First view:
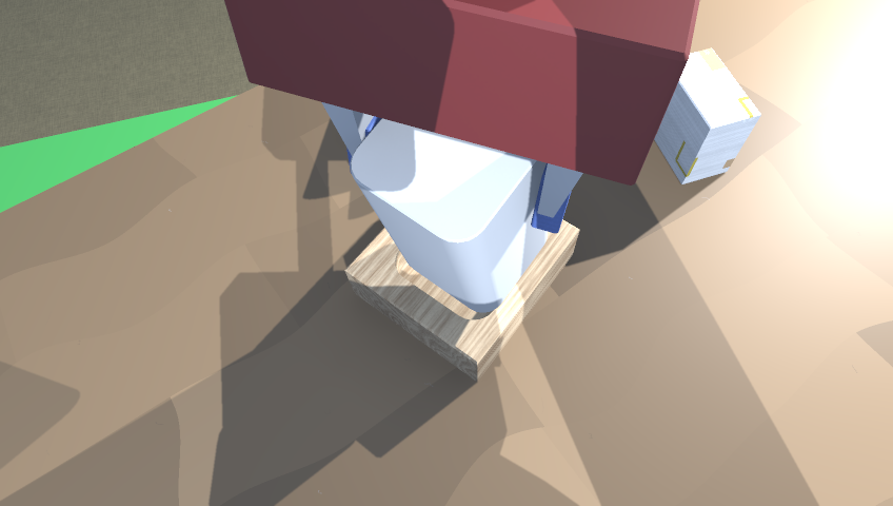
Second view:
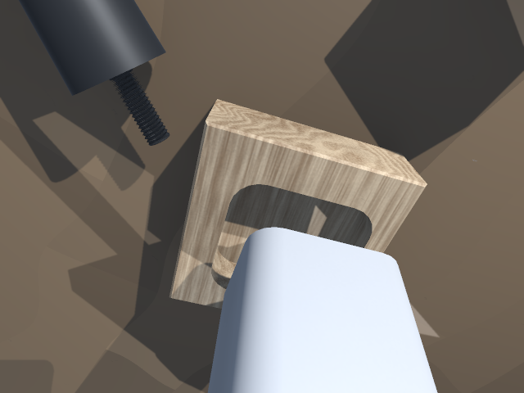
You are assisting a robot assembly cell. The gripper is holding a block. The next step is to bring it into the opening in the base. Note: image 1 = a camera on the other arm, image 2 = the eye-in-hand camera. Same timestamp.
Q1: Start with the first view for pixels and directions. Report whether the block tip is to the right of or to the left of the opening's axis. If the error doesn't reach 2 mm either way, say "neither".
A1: right
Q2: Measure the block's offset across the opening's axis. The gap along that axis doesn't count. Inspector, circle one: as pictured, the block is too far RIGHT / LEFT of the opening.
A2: Right
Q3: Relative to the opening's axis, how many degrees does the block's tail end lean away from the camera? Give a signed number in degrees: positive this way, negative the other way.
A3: -9
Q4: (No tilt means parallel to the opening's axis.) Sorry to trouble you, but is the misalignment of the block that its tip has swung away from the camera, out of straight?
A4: Yes
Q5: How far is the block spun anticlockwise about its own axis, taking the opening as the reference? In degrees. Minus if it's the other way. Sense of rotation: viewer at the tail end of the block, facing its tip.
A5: -1
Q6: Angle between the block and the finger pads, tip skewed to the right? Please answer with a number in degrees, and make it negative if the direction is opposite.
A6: 4
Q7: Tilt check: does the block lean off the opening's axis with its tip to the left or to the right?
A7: right
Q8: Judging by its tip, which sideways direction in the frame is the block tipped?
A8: Right
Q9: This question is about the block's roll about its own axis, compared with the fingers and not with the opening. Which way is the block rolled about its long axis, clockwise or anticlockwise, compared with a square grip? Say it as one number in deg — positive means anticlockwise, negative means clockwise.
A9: -18
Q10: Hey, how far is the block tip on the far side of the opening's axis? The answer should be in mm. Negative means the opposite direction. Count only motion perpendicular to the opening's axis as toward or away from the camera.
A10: -3
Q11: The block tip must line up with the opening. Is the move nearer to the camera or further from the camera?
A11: further
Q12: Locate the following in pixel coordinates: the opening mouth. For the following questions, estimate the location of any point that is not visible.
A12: (466, 253)
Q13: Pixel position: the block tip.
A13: (475, 243)
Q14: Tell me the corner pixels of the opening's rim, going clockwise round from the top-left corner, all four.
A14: (455, 187), (546, 242), (479, 329), (385, 265)
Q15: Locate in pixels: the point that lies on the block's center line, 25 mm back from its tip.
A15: (469, 220)
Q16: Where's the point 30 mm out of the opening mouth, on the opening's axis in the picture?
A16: (464, 217)
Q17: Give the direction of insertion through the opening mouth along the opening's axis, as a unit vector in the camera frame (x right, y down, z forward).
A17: [0.05, 0.48, 0.88]
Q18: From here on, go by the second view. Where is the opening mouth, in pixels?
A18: (287, 253)
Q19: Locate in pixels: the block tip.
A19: (304, 284)
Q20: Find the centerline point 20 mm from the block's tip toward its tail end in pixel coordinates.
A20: (306, 344)
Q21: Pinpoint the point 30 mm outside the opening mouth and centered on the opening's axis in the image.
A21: (292, 322)
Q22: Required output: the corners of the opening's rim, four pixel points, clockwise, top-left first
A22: (237, 176), (383, 215), (326, 311), (206, 285)
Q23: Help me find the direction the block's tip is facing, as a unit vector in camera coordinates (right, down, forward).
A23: [0.06, -0.66, 0.75]
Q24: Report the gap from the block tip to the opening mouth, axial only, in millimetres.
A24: 14
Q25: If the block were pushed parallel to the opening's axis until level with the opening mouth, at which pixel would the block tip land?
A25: (300, 256)
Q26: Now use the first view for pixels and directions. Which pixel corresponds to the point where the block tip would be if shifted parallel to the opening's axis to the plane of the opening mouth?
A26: (475, 259)
